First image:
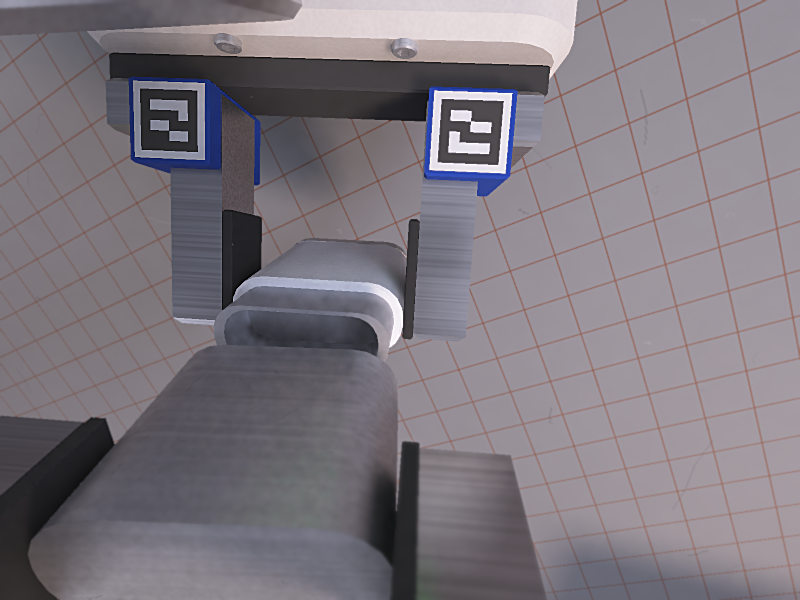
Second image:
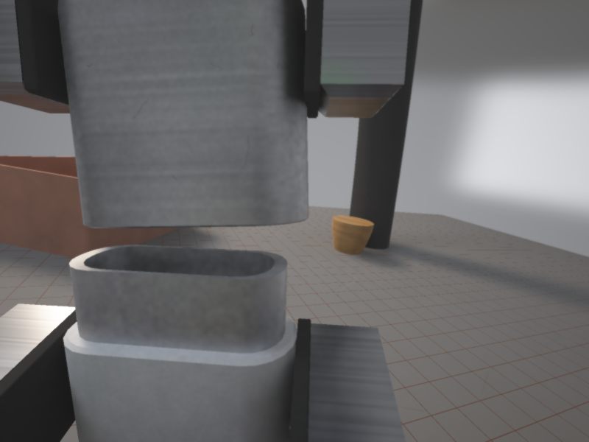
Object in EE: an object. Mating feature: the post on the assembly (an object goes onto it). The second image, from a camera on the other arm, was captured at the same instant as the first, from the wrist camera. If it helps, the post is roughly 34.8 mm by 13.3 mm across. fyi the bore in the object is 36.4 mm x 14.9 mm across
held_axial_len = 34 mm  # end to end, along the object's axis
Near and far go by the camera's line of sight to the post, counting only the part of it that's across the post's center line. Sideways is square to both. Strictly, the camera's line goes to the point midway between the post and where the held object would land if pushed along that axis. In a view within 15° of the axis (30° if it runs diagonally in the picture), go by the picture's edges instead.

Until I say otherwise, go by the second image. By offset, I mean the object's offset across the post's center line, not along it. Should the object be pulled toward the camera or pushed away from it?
pulled
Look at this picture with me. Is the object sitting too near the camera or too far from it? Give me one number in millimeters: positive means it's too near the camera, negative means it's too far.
-6.9 mm
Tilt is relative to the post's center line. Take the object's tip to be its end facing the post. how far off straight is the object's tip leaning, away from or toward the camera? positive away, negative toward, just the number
-5°
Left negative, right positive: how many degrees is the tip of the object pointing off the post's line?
2°
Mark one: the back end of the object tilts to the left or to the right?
left
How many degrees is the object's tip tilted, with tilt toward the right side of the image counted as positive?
2°
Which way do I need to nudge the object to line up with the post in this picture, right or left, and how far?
Left, 3.4 mm
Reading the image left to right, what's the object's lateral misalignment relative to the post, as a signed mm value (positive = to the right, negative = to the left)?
+3.4 mm
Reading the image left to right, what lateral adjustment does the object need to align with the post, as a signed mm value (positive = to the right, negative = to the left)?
-3.4 mm
